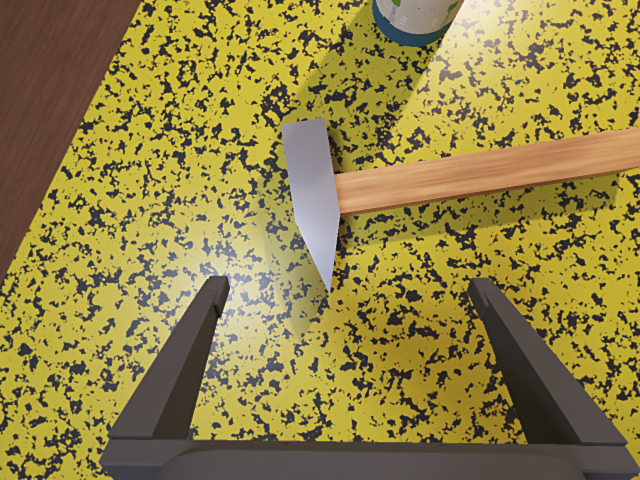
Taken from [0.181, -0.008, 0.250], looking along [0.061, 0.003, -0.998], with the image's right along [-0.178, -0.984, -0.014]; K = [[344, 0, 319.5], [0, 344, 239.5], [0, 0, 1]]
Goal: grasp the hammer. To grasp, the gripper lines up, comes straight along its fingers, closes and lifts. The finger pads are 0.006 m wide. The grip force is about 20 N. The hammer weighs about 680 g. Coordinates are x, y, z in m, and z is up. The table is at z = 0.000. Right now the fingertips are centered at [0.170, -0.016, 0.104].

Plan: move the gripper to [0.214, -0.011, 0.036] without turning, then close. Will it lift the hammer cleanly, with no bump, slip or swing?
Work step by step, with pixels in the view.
Open fingertips: [240, 207] and [400, 208]
Their height above the table: 0.036 m
Way in: clear.
Between the pads: nothing. They close 0.006 m short of it.
Answer: No
